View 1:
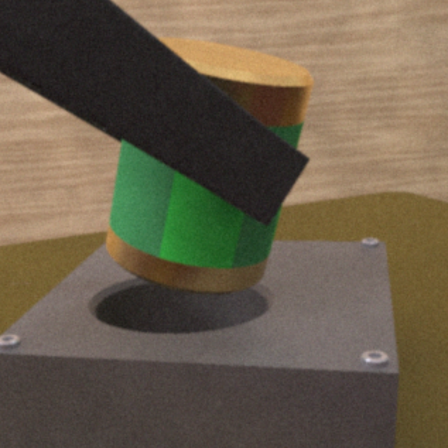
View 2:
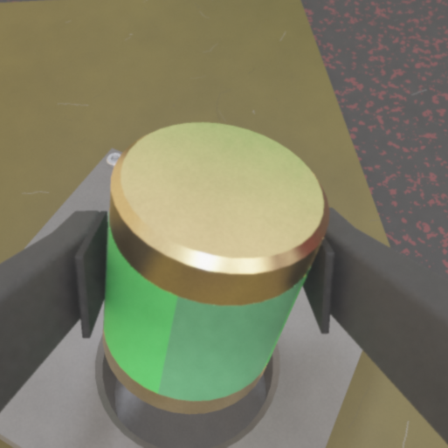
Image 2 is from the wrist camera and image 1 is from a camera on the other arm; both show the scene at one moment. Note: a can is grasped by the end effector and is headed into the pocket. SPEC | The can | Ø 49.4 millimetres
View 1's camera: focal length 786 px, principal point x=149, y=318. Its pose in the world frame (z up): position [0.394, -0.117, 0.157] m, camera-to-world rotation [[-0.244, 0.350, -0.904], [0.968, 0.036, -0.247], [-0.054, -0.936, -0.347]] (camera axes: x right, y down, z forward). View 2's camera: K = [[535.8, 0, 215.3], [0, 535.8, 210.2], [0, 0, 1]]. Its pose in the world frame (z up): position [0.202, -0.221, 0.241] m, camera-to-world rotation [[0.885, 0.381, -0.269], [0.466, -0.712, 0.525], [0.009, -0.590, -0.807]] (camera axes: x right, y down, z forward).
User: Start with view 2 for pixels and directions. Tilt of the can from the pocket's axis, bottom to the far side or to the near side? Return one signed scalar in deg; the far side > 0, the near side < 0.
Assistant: -10
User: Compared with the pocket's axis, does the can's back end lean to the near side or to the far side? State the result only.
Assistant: Far side
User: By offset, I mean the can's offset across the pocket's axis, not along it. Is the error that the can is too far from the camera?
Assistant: Yes
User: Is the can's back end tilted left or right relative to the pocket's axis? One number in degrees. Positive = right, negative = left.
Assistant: 11
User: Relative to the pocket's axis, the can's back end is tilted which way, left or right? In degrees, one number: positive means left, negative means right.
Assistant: -11
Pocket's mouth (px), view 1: x=180, y=299
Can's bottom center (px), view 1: x=184, y=261
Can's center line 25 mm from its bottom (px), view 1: x=200, y=183
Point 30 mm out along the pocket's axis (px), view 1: x=176, y=205
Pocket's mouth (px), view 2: x=187, y=358
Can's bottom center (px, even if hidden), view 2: x=186, y=337
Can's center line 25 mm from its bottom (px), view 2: x=199, y=285
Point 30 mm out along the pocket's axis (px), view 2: x=184, y=317
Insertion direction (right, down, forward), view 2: [-0.01, 0.59, 0.81]
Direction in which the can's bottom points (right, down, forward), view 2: [-0.17, 0.72, 0.67]
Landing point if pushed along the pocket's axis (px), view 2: x=187, y=353
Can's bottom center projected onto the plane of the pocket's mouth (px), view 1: x=185, y=298
